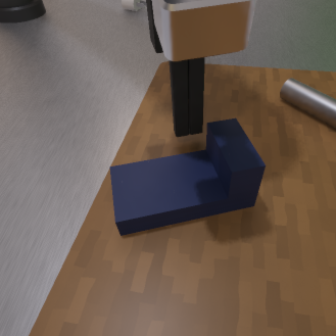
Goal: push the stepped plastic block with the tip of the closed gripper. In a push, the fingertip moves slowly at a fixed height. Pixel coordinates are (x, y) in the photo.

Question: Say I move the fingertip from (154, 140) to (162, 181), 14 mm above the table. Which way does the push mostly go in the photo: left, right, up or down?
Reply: down

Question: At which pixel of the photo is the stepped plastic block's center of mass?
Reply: (194, 178)

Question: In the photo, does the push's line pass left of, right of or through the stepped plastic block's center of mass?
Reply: Left of it

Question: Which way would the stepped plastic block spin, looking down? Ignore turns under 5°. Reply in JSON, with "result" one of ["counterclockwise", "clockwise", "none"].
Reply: {"result": "counterclockwise"}
